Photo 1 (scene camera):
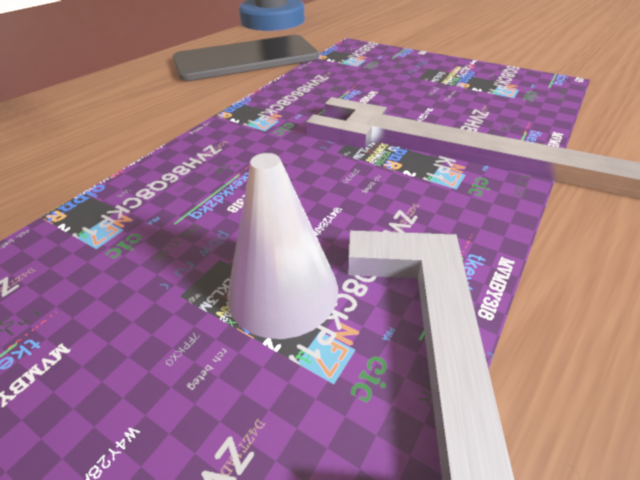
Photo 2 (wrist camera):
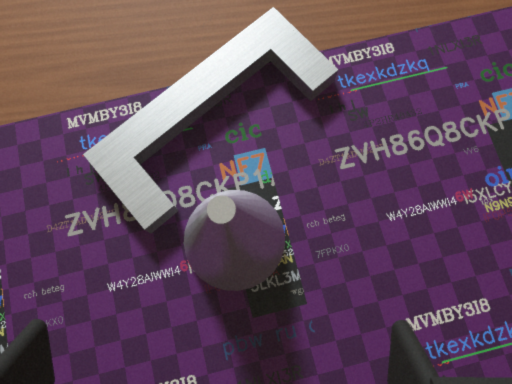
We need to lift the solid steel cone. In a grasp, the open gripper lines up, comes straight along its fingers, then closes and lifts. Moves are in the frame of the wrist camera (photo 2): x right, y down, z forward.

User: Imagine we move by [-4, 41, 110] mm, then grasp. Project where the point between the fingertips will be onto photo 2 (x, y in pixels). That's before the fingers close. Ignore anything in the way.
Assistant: [229, 355]

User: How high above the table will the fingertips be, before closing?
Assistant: 27 mm

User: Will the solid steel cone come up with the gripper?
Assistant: No
